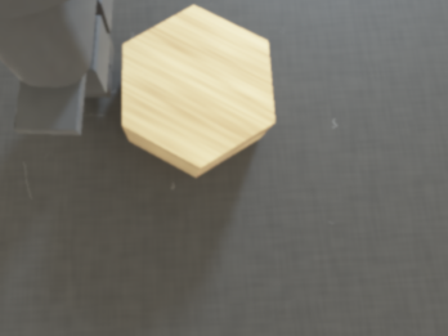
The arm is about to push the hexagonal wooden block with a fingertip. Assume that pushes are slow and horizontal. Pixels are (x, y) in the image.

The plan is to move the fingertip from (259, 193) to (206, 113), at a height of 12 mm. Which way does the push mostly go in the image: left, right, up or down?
up

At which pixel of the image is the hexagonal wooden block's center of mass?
(194, 93)

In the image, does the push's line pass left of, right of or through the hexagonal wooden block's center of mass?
Through it

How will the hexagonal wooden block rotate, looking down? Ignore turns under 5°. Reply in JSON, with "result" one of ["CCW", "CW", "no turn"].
{"result": "no turn"}
